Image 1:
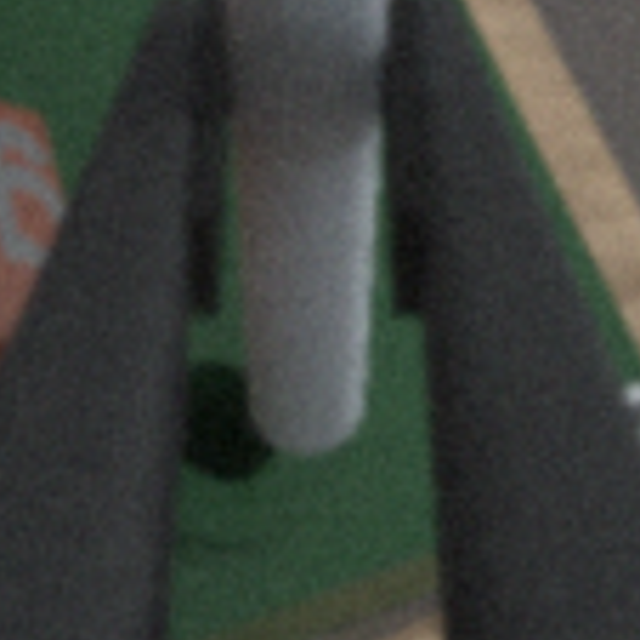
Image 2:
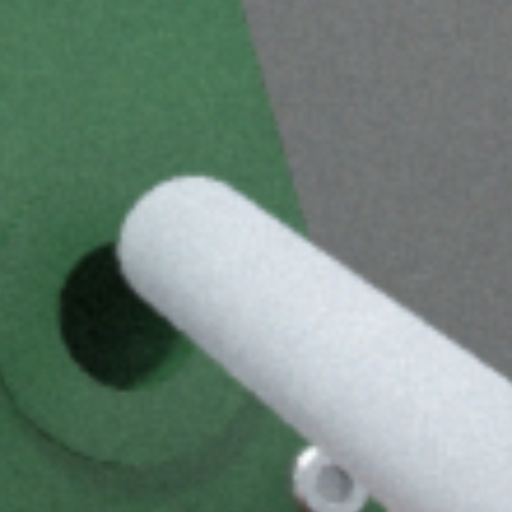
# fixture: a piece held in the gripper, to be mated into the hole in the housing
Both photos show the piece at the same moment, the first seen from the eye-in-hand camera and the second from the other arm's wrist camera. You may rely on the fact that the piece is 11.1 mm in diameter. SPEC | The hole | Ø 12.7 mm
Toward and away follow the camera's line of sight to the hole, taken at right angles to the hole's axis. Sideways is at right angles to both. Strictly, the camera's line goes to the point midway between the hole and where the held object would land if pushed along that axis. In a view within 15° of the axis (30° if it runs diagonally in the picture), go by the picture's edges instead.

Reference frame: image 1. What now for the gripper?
Swing the piece's rear end 17.8 degrees down in the image and 16.4 degrees away from the camera, pivoting on its tip. Shift the piece 4.2 mm up in the image and 3.6 mm towards the camera. Then slide it straight in.
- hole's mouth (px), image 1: (222, 420)
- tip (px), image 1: (305, 399)
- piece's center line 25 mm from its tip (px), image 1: (305, 280)
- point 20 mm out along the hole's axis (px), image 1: (303, 339)
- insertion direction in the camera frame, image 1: [-0.41, 0.50, 0.77]
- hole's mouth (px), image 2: (128, 315)
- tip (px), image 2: (186, 242)
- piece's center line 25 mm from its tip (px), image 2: (322, 348)
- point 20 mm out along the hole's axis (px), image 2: (251, 296)
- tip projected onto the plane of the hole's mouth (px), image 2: (139, 252)
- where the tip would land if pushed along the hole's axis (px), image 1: (273, 430)
